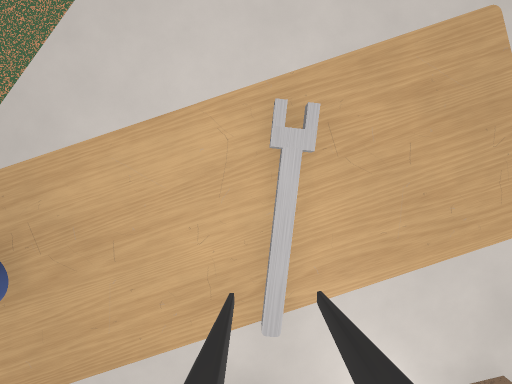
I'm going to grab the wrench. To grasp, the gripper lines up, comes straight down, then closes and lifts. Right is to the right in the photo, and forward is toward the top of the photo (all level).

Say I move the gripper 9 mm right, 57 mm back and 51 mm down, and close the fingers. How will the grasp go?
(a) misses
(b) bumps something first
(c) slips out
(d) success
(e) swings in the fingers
e

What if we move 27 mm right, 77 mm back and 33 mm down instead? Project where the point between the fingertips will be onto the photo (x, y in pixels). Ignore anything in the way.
(302, 360)

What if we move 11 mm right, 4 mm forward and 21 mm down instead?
(286, 277)

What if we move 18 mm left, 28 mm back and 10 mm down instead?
(250, 326)

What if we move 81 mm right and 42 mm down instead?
(359, 271)

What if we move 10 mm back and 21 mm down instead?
(272, 295)

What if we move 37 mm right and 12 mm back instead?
(327, 314)

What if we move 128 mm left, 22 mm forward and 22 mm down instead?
(110, 256)

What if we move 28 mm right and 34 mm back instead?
(314, 343)
